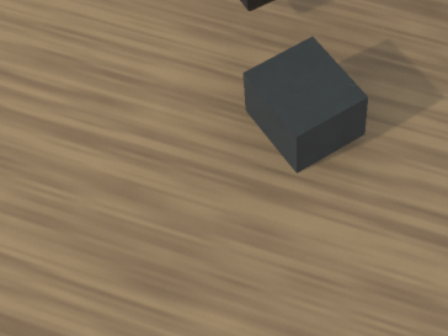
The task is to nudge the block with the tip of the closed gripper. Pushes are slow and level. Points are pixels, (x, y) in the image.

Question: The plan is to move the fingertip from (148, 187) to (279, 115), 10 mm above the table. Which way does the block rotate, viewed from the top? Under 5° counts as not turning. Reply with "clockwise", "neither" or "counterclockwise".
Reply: neither
